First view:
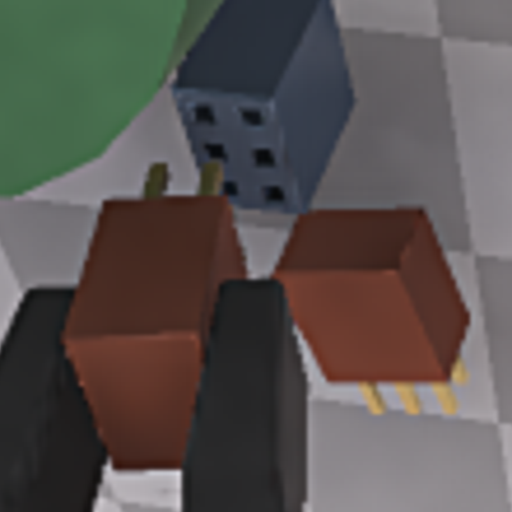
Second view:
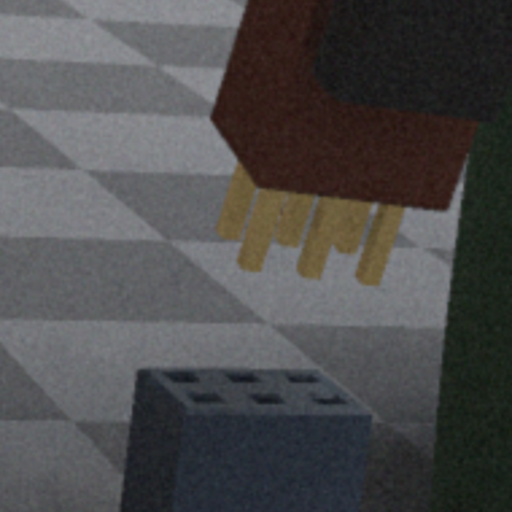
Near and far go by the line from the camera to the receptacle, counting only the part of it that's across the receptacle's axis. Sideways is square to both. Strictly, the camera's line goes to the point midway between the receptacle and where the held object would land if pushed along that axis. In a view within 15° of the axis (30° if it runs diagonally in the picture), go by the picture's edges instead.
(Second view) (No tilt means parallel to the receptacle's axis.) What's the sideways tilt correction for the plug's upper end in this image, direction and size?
Left, 10°
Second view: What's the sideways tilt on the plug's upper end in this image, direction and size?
Right, 10°
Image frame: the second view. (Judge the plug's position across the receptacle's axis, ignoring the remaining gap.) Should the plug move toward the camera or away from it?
toward
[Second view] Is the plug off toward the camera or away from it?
away
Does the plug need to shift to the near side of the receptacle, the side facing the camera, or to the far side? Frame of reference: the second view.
near
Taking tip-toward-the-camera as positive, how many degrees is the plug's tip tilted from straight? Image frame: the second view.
-10 degrees
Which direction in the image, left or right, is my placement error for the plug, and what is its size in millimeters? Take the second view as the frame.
Right, 2.0 mm
